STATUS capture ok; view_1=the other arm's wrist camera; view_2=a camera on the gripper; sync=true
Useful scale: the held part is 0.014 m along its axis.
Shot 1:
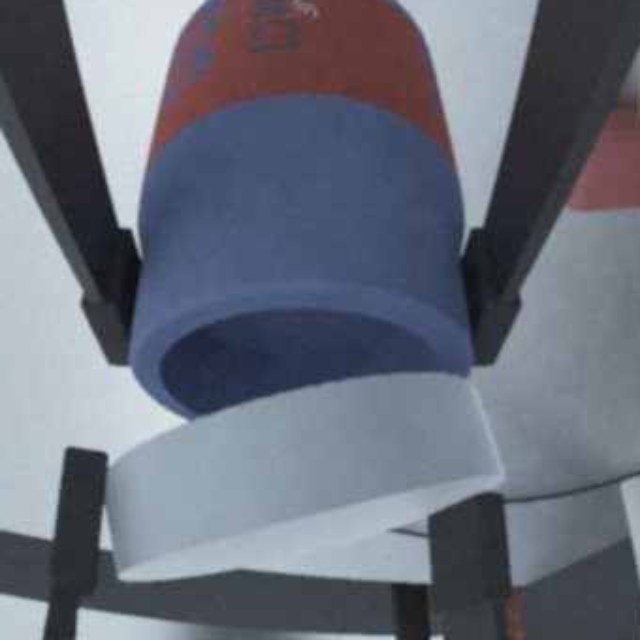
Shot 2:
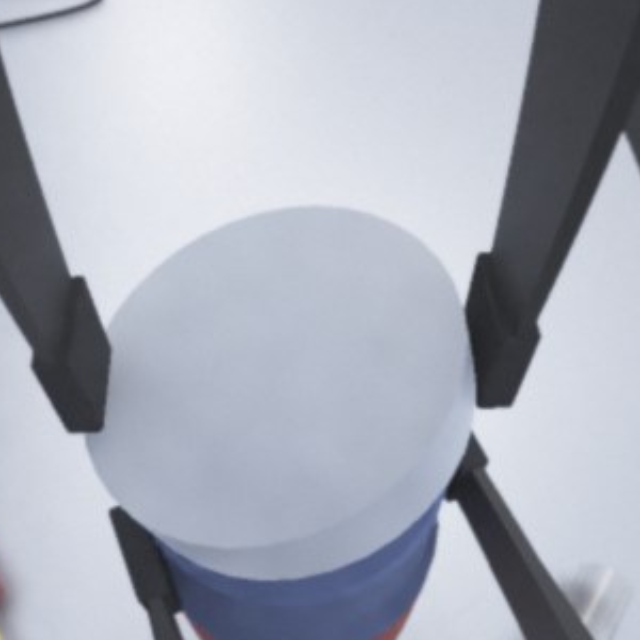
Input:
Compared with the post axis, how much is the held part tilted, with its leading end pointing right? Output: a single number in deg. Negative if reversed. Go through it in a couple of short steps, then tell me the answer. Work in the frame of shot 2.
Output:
Leading end at (289, 401)
10 mm back along its center line: (269, 368)
If it were straight, that would be at (287, 366)
The difference has a component of 17.9 px left
At about 6.67 px/mm, that's 17.9 / 6.67 = 2.7 mm
Its back end leans asin(2.7 / 10) = 16° that way, so its leading end points right
Final answer: 16
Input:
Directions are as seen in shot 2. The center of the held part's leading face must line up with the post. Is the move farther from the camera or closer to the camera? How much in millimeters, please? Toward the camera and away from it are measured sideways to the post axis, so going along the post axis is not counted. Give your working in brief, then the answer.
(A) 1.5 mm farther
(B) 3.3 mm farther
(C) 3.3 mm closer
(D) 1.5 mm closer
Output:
Shot 2: leading end at (289, 401), post at (290, 449)
Shot 1: leading end at (291, 450), post at (301, 383)
Let g be the gap along the axis, d the offset away from shot 2's camera, and s the offset to the right in shot 2
s ≈ 0.4 mm
In shot 2 it looks 7.7 mm out along the axis: 0.47 g + 0.88 d = 7.7
In shot 1 it looks 10.5 mm out along the axis: 0.9 g + 0.41 d - 0.14 s = 10.5
Solving: g = 10.2 mm, d = 3.3 mm
Final answer: C
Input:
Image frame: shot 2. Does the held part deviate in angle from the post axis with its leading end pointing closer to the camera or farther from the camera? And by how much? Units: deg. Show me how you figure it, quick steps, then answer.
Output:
Leading end at (289, 401)
10 mm back along its center line: (269, 368)
If it were straight, that would be at (287, 366)
The difference has a component of 1.2 px farther from the camera
At about 5.51 px/mm, that's 1.2 / 5.51 = 0.2 mm
Its back end leans asin(0.2 / 10) = 1° that way, so its leading end points closer to the camera
Final answer: Closer, 1°
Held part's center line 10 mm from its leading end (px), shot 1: (307, 511)
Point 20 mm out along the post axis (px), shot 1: (301, 506)
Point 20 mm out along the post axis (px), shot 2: (286, 386)
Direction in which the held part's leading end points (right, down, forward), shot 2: [0.29, 0.52, 0.80]
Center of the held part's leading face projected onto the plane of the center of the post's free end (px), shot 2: (291, 432)
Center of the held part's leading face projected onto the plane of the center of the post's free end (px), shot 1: (292, 391)
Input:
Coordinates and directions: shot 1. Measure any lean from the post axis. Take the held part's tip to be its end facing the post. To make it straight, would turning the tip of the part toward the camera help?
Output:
No
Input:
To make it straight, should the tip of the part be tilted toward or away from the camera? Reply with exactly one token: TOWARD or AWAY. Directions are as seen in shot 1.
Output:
AWAY
